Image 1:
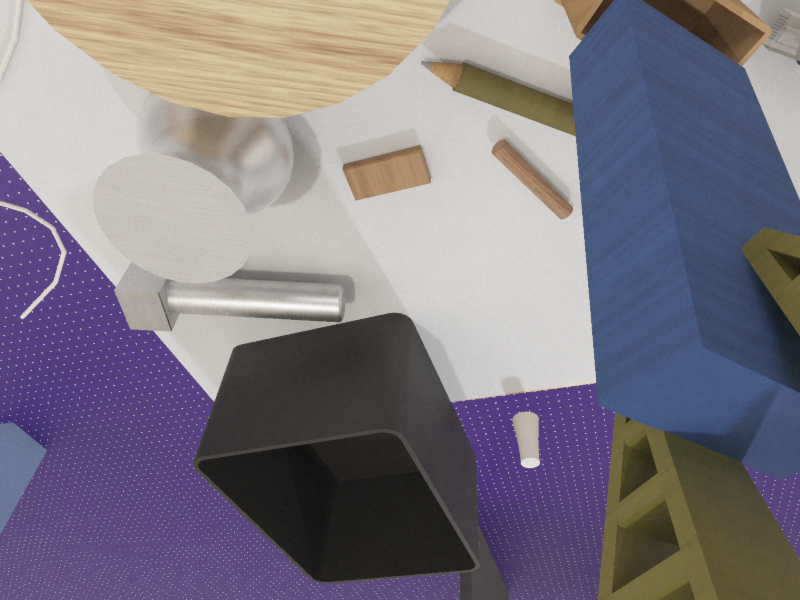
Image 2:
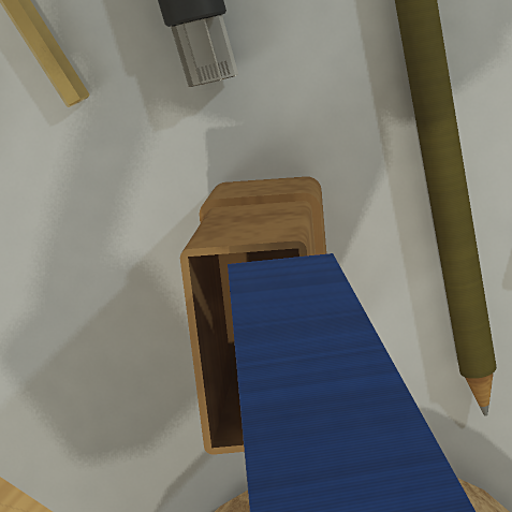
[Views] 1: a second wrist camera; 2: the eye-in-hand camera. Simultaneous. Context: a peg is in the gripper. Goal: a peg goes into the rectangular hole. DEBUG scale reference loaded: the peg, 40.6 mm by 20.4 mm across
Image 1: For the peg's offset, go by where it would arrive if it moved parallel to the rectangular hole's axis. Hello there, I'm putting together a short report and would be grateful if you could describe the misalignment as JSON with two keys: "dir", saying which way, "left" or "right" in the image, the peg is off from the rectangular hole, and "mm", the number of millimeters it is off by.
{"dir": "left", "mm": 3.3}
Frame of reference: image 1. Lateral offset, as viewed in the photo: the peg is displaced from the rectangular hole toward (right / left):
Left
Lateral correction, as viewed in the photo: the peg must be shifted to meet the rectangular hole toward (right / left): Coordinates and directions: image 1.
Right
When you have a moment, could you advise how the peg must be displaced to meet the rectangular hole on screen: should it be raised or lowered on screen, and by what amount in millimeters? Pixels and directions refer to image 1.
Raised, 6.3 mm
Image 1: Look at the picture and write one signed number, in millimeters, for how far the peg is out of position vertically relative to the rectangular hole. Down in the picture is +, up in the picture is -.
+6.3 mm
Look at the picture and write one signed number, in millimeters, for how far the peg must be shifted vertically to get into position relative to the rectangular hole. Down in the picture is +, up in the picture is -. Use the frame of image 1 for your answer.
-6.3 mm
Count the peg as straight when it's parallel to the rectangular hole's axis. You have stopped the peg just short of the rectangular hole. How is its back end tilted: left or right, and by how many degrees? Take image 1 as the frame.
Left, 4°
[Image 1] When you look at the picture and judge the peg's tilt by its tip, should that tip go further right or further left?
The tip should go further left.
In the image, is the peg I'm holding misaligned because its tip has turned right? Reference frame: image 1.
Yes
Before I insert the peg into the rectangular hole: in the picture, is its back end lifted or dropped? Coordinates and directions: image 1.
Dropped
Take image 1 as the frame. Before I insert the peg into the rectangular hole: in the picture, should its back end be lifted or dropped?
Lifted
